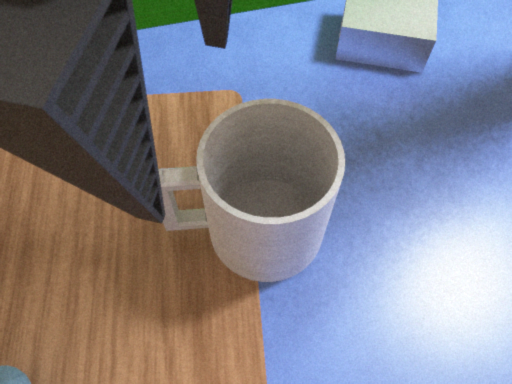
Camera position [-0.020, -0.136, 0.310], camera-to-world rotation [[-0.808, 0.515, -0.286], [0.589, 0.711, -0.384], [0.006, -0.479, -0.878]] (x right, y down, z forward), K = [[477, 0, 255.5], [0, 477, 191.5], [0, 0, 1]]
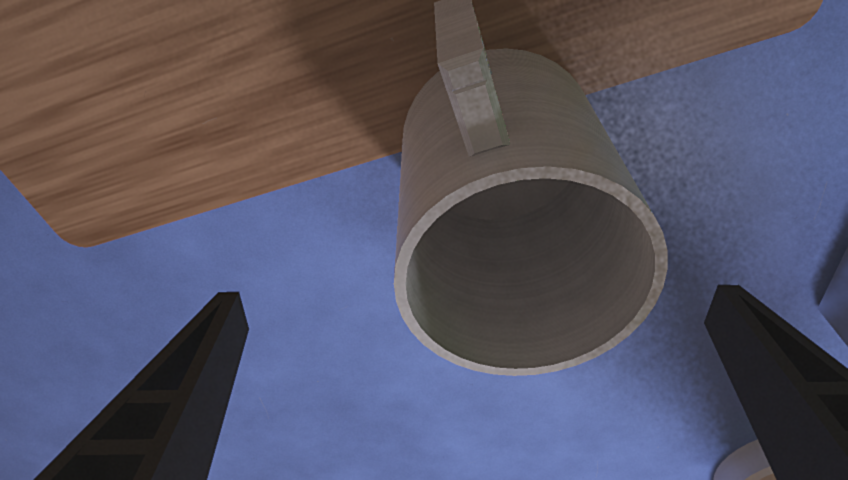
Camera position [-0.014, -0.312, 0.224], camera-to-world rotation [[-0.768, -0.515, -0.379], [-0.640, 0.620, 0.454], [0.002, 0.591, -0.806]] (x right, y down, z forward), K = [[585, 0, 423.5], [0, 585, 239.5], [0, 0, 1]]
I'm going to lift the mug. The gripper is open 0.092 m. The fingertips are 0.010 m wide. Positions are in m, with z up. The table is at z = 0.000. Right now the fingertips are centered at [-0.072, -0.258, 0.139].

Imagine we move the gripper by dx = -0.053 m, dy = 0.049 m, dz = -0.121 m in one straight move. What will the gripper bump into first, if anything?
The mug

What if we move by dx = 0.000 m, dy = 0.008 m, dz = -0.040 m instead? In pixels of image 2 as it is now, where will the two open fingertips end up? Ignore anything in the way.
[266, 223] and [621, 217]

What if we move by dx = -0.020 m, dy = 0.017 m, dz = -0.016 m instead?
[298, 343] and [674, 338]
